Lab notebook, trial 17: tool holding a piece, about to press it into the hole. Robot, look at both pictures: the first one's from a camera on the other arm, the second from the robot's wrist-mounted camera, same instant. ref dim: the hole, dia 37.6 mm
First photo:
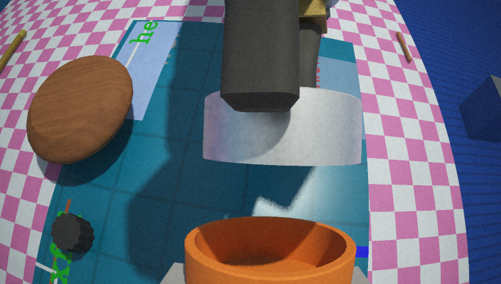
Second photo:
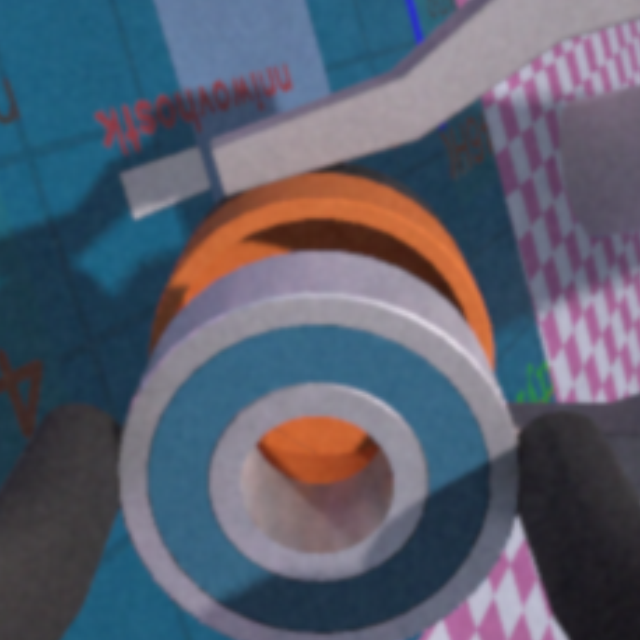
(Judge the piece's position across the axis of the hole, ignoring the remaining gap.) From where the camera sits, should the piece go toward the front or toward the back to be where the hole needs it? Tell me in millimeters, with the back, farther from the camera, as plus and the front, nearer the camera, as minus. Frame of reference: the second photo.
+2 mm
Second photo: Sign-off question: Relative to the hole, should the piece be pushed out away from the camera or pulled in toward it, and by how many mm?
Out away from the camera, 2 mm
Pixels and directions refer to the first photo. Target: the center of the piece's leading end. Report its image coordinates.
(281, 159)
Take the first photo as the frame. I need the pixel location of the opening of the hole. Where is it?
(270, 238)
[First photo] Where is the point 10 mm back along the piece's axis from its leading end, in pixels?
(282, 117)
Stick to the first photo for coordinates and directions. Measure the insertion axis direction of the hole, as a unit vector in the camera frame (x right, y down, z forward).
[-0.03, 1.00, 0.00]
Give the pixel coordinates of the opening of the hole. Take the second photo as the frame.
(320, 366)
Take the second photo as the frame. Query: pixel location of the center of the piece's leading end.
(318, 422)
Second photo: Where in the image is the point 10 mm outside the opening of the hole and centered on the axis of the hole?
(320, 400)
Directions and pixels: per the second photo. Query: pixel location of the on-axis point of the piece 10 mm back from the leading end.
(317, 468)
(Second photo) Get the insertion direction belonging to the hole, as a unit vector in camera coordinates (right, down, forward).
[0.04, -0.29, 0.96]
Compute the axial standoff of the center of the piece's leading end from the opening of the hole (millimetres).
20
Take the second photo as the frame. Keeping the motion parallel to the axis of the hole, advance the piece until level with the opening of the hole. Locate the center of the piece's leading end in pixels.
(318, 353)
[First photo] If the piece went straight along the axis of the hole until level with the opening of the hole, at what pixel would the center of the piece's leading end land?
(278, 238)
